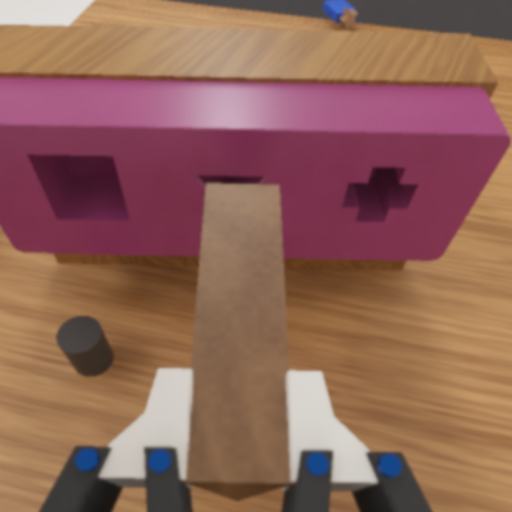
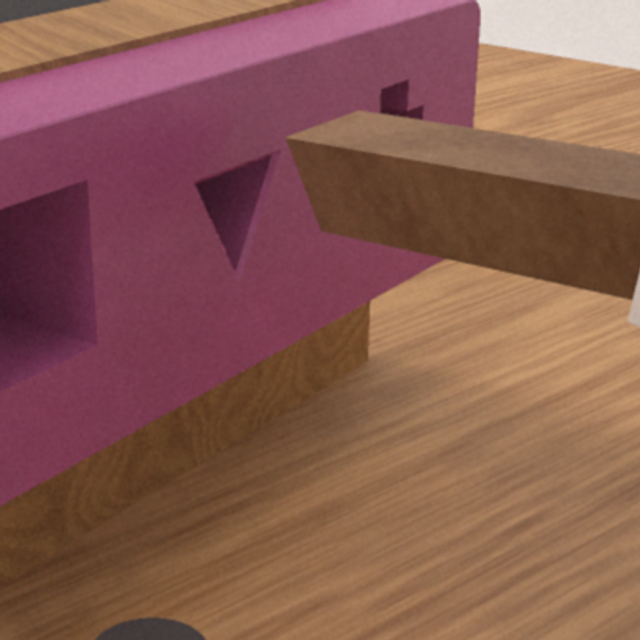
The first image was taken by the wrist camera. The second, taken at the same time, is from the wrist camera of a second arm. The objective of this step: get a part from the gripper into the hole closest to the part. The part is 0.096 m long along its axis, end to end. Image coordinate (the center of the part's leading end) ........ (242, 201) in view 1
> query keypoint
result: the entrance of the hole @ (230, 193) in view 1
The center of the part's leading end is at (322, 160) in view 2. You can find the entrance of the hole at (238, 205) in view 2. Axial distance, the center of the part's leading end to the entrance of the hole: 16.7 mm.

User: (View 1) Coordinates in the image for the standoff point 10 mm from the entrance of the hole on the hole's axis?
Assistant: (230, 211)
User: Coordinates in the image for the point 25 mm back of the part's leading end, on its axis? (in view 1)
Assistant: (241, 254)
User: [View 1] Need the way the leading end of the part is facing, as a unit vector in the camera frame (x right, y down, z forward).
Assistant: [0.02, -0.84, 0.54]
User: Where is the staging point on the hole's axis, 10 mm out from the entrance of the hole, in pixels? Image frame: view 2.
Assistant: (279, 214)
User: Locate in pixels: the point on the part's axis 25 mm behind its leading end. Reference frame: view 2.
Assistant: (438, 181)
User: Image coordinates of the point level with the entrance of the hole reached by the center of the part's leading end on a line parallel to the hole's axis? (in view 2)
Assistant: (252, 147)
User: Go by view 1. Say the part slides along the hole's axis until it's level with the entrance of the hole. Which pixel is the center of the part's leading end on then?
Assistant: (242, 170)
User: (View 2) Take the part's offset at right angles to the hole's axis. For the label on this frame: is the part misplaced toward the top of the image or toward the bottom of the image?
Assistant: Top
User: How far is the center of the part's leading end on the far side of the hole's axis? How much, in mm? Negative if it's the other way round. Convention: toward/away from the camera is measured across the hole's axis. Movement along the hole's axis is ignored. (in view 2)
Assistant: +1
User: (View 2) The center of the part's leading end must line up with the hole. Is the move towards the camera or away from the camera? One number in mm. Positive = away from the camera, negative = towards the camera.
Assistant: -1
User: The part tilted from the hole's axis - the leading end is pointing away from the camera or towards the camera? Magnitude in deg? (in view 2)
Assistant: 0°
